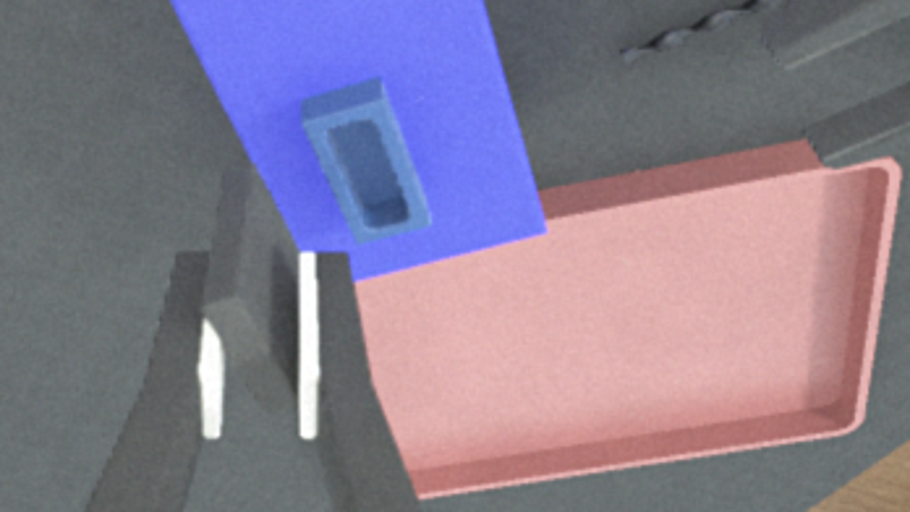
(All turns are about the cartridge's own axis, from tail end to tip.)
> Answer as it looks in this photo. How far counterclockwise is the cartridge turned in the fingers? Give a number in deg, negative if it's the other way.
23
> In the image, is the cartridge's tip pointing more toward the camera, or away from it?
Away
